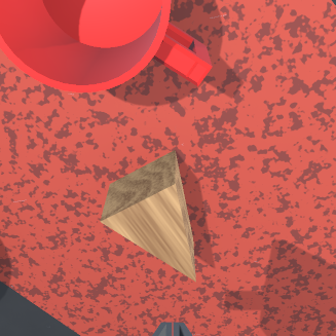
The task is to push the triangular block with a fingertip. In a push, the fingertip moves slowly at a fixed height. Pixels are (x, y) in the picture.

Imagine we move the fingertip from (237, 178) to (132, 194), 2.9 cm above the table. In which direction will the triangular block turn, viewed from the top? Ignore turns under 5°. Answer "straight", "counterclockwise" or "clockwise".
counterclockwise
